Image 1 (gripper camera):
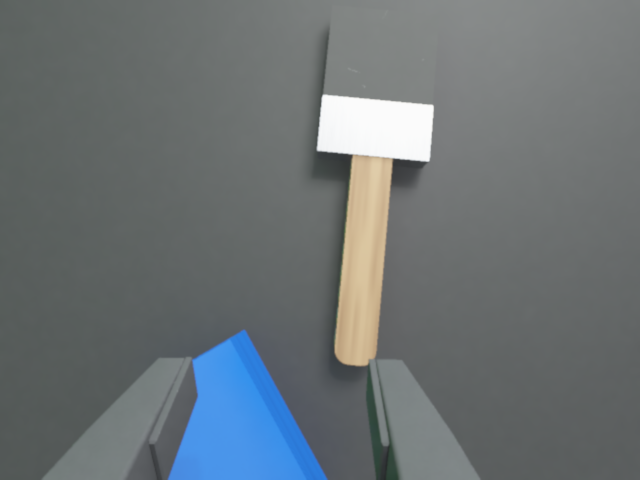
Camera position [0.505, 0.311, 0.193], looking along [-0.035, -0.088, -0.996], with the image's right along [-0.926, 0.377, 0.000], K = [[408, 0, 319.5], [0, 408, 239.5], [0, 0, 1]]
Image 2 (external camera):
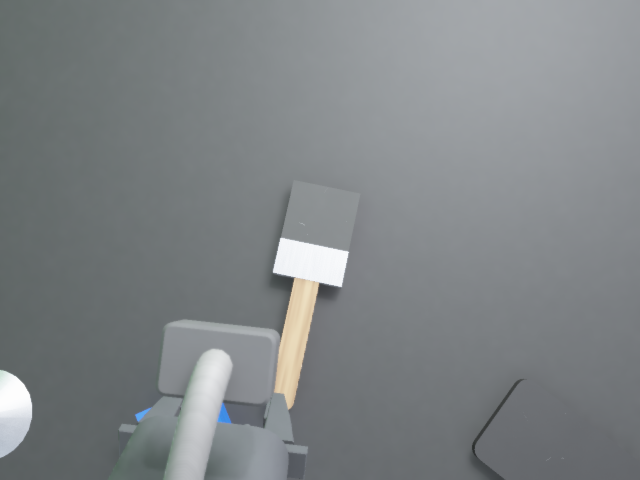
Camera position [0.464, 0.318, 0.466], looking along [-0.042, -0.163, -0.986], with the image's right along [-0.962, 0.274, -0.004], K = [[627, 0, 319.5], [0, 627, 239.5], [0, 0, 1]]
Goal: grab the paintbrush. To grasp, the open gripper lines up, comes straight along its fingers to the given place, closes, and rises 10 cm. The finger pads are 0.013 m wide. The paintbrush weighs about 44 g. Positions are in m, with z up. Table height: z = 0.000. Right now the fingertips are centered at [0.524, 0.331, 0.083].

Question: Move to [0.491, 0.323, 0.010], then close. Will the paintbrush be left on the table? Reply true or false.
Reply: false

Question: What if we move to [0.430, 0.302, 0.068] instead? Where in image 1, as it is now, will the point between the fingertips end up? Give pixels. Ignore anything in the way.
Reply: [529, 165]

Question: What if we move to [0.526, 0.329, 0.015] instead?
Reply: [291, 337]

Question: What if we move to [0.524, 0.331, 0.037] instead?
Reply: [293, 347]
